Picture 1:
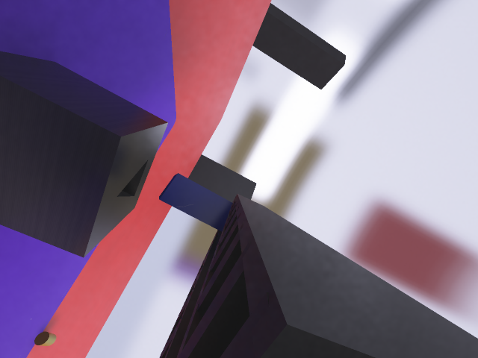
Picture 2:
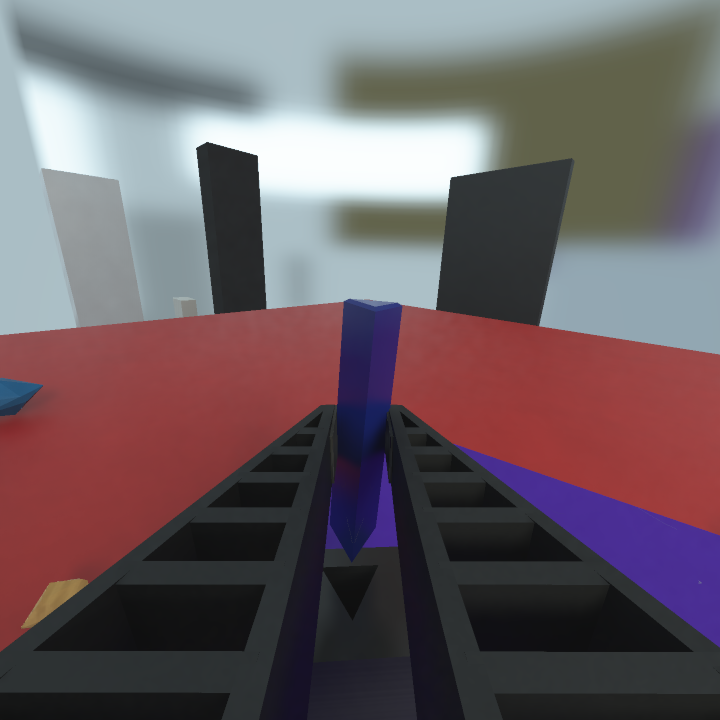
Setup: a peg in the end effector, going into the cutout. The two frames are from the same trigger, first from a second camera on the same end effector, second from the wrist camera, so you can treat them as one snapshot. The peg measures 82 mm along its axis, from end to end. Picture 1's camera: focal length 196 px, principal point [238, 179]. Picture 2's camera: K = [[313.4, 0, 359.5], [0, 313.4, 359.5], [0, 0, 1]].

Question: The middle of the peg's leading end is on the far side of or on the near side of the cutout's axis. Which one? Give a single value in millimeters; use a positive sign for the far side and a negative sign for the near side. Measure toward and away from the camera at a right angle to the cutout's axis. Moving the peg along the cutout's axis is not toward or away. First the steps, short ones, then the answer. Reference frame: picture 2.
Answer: Picture 2: tip at [352, 539], cutout at [350, 582]
Picture 1: tip at [165, 189], cutout at [134, 183]
Let g be the gap along the axis, d the offset away from picture 2's camera, and s the offset to the right in picture 2
s ≈ 0.0 mm
In picture 2 it looks 12.2 mm out along the axis: 0.59 g + 0.8 d = 12.2
In picture 1 it looks 12.5 mm out along the axis: 0.96 g + 0.23 d + 0.13 s = 12.5
Solving: g = 11.4 mm, d = 6.9 mm
Answer: 6.9

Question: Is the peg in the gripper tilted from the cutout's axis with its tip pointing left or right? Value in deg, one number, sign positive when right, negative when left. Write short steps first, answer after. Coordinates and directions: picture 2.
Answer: Tip at [352, 539]
50 mm back along its center line: [364, 409]
If it were straight, that would be at [356, 409]
The difference has a component of 7.5 px right
At about 3.37 px/mm, that's 7.5 / 3.37 = 2.2 mm
Its rear end leans asin(2.2 / 50) = 3° that way, so its tip points left
Answer: -3

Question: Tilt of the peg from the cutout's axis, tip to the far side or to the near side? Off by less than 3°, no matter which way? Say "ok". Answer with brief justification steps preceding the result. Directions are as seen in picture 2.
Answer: If it were straight, the peg would be seen about 42° from end-on
It's seen about 42° from end-on
Its rear end leans 42 - 42 = 0°
Answer: ok

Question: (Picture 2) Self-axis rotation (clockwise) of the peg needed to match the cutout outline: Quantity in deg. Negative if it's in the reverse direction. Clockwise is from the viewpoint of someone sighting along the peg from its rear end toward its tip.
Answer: -4
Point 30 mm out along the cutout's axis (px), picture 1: [199, 214]
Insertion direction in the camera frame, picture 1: [-0.88, -0.46, -0.15]
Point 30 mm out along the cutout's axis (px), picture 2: [353, 511]
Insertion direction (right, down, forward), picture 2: [-0.03, 0.95, 0.31]
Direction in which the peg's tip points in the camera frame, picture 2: [-0.08, 0.95, 0.31]
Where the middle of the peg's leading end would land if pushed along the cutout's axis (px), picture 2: [351, 563]
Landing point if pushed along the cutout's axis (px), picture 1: [141, 178]

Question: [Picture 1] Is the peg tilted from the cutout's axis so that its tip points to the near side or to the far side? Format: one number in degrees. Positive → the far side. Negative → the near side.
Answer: -1

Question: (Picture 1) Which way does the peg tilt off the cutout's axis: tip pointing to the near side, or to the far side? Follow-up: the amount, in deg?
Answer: Near side, 1°
